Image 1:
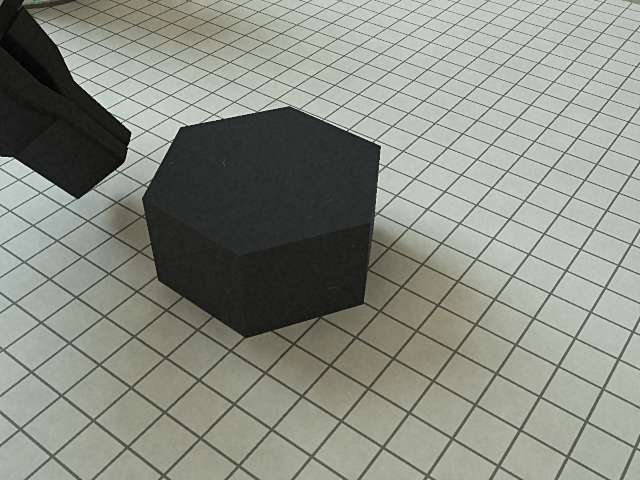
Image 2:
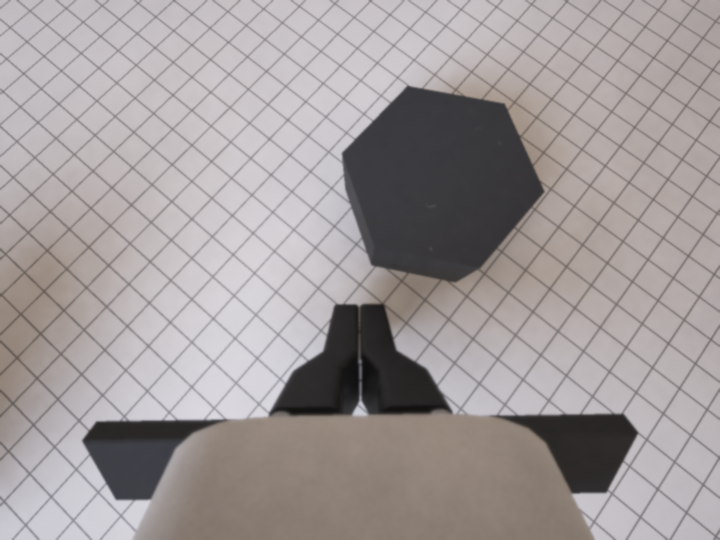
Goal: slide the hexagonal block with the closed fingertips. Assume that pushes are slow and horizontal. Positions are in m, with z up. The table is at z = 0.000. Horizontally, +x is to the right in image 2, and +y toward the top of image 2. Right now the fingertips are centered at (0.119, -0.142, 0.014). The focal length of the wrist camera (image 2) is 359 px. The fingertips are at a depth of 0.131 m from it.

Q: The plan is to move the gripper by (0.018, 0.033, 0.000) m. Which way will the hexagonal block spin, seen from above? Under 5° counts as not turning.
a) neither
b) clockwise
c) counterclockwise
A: a

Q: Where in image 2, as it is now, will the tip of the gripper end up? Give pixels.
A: (406, 242)

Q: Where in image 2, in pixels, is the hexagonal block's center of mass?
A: (433, 190)

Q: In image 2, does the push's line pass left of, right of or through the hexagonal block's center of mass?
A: Through it
